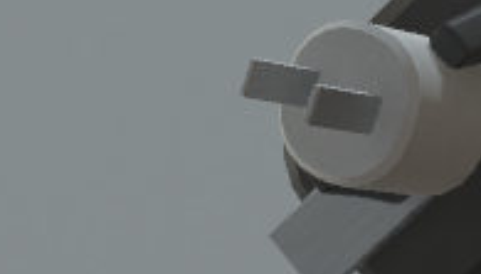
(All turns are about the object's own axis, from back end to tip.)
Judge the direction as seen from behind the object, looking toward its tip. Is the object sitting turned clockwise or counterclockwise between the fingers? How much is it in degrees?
clockwise, 30°

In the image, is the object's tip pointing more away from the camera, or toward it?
toward
